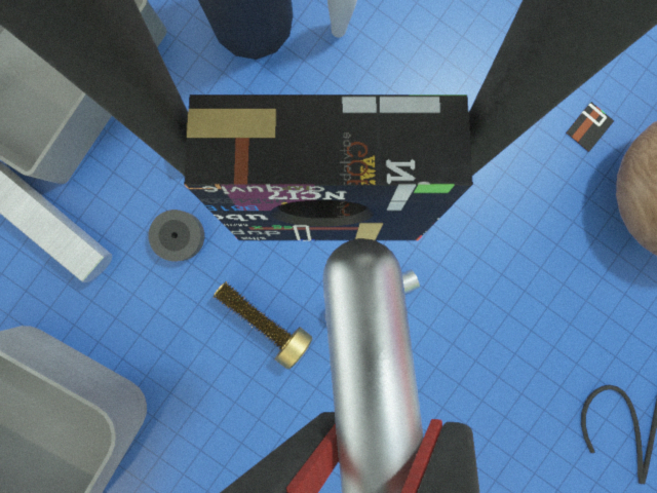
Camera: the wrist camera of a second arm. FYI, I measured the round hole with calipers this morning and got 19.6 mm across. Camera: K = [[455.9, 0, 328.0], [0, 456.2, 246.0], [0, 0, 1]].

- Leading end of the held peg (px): (358, 240)
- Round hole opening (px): (322, 214)
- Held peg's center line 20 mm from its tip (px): (369, 340)
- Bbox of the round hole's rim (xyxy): [277, 202, 366, 224]
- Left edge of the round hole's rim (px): (277, 214)
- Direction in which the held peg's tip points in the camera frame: [-0.09, -0.97, 0.23]
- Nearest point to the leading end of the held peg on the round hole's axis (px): (322, 245)
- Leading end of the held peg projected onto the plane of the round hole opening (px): (357, 207)
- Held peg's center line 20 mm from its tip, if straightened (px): (359, 340)
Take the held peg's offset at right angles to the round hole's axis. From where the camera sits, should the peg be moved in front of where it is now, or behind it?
behind
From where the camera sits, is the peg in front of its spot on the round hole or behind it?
in front
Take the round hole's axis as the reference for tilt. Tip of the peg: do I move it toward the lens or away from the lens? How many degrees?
Toward the lens, 2°
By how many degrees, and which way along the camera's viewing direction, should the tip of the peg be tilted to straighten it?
2° toward the camera
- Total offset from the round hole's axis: 9.4 mm
